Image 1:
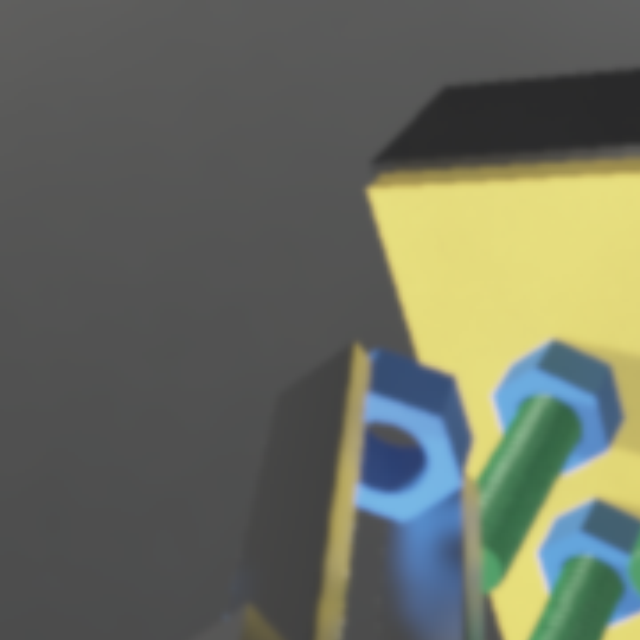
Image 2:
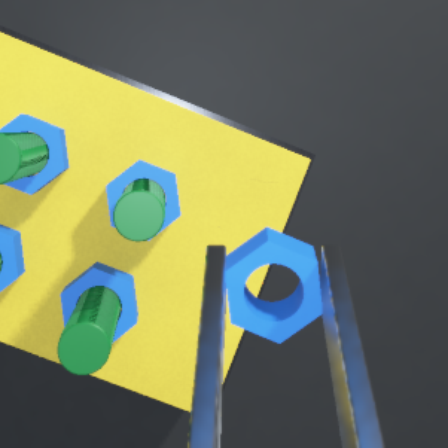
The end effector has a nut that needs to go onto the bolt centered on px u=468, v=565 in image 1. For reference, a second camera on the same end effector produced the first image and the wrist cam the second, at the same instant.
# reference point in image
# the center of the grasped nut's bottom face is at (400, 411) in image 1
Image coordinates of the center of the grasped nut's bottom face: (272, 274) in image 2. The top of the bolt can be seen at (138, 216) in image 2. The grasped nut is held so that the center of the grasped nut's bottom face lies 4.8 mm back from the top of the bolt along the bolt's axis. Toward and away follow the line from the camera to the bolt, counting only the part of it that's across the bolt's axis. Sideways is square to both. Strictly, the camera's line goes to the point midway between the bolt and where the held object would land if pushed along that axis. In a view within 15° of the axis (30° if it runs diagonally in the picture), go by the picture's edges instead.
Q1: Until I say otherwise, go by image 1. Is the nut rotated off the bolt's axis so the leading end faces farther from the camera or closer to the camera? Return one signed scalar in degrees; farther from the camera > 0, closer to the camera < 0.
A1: 6
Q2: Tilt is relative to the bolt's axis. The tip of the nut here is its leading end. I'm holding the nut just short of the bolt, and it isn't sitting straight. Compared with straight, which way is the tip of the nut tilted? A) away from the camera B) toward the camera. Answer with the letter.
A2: A
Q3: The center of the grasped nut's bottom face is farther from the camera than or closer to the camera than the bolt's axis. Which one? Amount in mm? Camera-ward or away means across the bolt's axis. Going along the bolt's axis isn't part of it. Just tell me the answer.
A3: closer, 20.7 mm
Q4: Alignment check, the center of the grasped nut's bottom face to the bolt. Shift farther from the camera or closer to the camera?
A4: farther
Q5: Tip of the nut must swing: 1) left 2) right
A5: 2
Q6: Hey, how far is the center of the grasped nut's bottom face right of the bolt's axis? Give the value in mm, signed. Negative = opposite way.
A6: -16.8
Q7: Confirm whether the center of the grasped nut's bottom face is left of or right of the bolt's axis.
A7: left
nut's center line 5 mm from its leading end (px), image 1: (391, 438)
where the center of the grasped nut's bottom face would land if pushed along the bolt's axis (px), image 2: (268, 269)
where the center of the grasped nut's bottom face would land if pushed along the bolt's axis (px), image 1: (417, 388)
